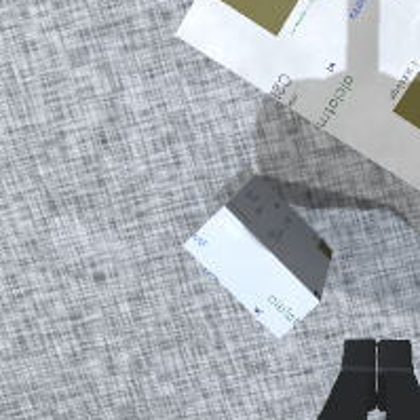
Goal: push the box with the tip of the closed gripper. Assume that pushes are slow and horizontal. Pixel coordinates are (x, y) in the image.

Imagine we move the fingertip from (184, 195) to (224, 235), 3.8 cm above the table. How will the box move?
It slides, and turns counterclockwise by about 5° (seen from above).
